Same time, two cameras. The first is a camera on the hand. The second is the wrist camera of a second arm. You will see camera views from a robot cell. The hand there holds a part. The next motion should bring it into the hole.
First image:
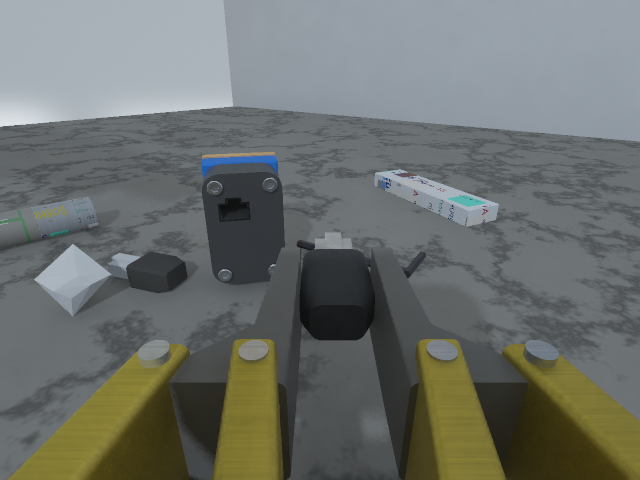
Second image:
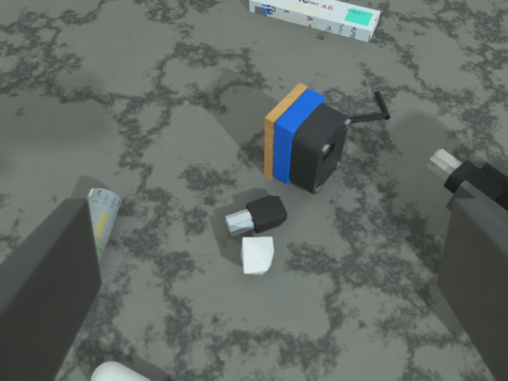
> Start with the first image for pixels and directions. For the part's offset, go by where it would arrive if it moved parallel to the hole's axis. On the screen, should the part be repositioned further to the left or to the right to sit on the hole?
It should be repositioned further to the left.
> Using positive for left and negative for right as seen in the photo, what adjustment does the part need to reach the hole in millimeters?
+31 mm
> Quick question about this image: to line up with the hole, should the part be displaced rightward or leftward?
It should be displaced leftward.
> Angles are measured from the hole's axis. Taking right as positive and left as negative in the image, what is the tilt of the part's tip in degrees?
12°
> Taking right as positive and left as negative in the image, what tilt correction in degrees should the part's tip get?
-12°
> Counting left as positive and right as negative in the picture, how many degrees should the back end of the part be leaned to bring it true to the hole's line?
-12°
